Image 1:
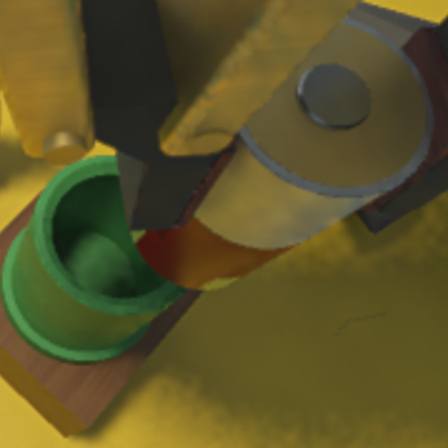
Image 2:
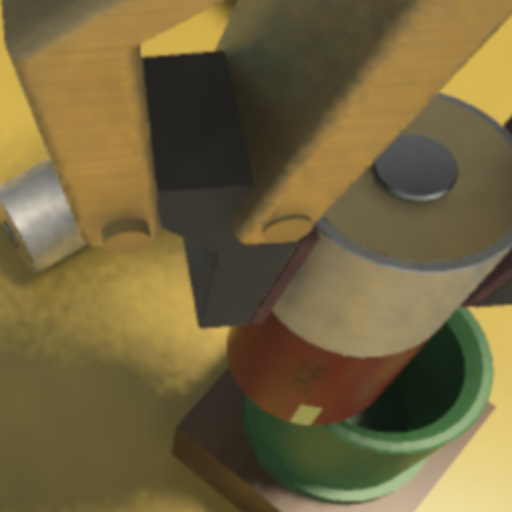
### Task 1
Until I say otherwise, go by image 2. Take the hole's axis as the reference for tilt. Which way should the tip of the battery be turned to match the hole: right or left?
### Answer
Right
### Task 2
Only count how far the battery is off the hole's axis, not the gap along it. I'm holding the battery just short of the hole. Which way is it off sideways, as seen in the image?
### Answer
Left.
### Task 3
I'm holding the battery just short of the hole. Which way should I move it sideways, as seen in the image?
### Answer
Right.
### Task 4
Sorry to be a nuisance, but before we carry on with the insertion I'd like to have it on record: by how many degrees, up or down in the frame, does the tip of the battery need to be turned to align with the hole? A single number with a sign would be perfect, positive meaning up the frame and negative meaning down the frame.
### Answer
+4°
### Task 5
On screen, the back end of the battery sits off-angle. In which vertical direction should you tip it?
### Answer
Down
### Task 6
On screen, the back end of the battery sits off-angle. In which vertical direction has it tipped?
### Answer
Up
